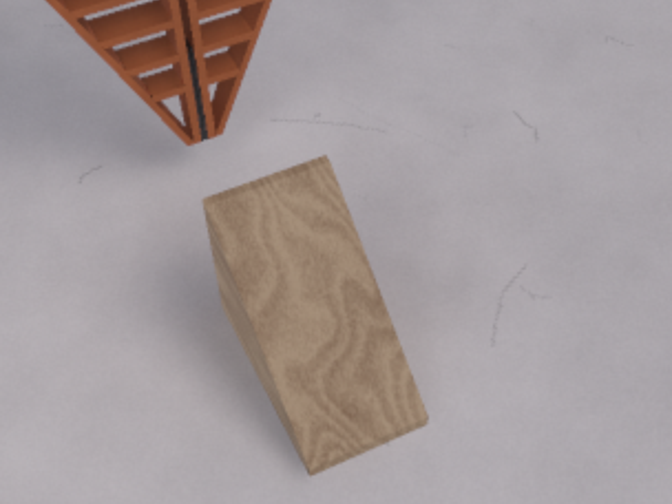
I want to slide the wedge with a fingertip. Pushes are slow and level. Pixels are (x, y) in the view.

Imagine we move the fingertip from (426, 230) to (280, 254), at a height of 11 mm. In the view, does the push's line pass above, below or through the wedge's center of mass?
Above it

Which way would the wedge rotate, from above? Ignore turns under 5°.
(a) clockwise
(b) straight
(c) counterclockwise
c
